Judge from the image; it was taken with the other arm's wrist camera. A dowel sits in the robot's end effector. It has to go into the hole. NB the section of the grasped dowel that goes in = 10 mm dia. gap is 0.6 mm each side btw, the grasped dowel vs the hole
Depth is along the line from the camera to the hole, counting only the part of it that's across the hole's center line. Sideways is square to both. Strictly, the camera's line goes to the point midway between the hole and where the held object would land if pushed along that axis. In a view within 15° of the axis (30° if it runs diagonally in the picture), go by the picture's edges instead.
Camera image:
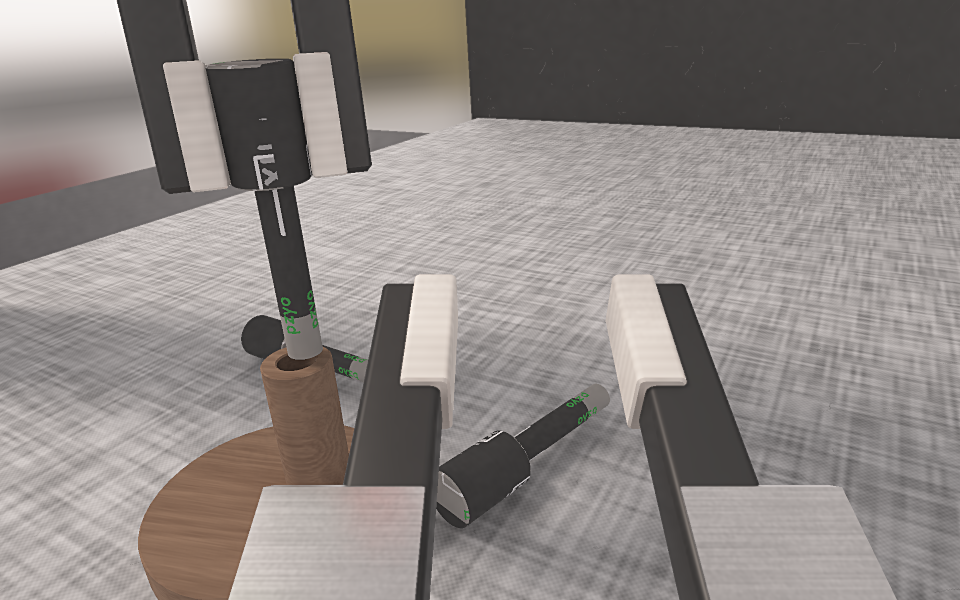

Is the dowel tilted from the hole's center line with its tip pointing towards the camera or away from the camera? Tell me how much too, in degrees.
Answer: 1 degree away
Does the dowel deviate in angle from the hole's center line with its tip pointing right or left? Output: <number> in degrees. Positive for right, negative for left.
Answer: 0
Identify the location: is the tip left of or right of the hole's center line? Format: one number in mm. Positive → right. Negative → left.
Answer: 3.1
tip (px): (305, 350)
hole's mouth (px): (296, 360)
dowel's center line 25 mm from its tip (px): (290, 272)
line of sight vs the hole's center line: 62 degrees
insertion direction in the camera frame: [0.05, 0.91, 0.42]
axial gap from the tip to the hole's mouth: 2.4 mm
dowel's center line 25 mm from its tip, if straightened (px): (290, 272)
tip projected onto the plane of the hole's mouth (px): (306, 357)
